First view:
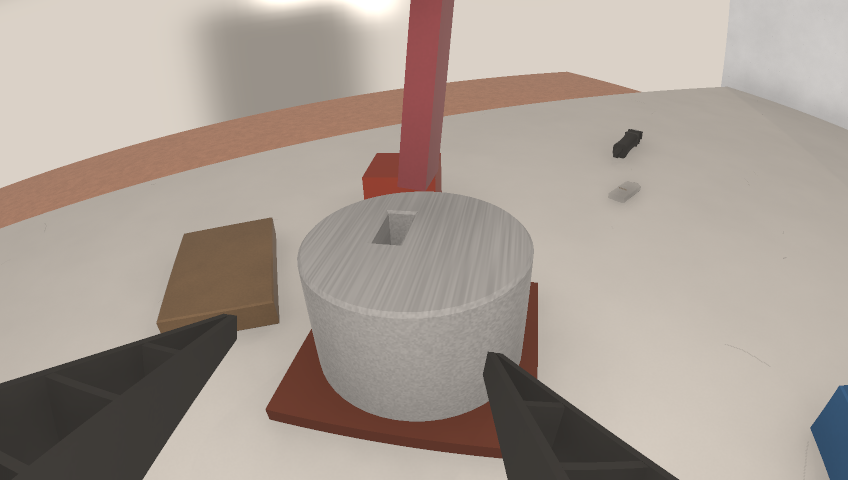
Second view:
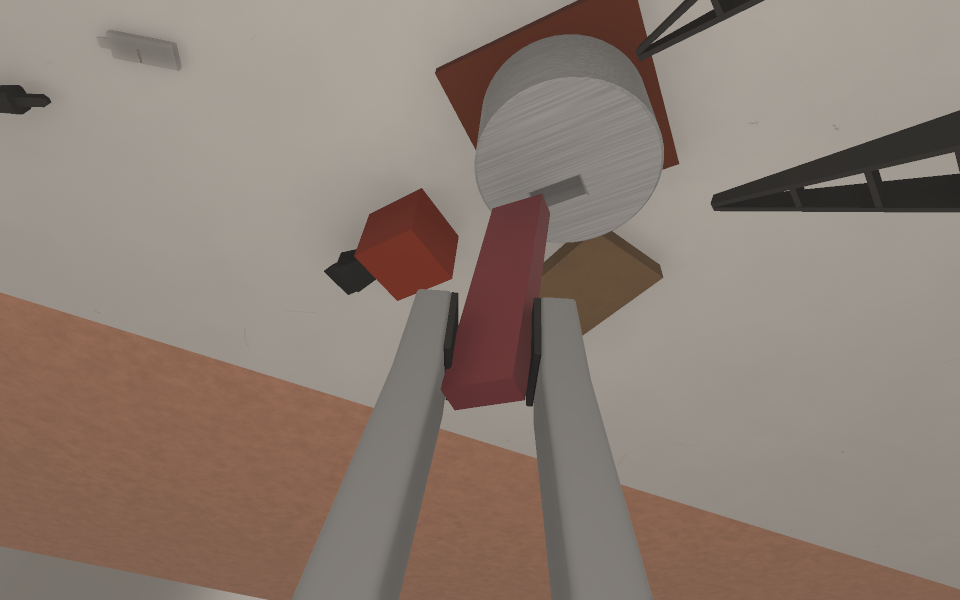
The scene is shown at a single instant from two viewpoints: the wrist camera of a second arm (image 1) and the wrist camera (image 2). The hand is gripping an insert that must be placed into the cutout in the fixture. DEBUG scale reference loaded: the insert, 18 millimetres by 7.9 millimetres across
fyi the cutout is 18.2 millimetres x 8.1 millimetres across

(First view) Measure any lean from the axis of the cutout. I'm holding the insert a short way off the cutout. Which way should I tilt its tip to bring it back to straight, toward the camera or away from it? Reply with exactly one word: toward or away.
away
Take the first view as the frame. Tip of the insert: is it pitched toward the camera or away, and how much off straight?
Toward, 2°
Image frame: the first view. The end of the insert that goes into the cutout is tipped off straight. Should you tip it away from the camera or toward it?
away
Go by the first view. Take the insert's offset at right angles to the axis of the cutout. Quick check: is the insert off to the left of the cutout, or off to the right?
It's off to the right.
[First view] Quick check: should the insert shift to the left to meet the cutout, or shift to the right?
It should shift to the left.
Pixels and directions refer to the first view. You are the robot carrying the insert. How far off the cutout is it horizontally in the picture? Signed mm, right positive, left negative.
+8 mm
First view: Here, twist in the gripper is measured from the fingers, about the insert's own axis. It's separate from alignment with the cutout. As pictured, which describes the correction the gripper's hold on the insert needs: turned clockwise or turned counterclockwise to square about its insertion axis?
It needs to be turned clockwise.
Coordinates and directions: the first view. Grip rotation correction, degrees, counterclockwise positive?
-26°
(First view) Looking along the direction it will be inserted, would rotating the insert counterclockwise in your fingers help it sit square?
No
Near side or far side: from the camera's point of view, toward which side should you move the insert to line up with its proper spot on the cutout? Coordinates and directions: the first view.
Near side
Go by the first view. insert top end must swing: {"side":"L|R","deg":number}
{"side":"L","deg":7}
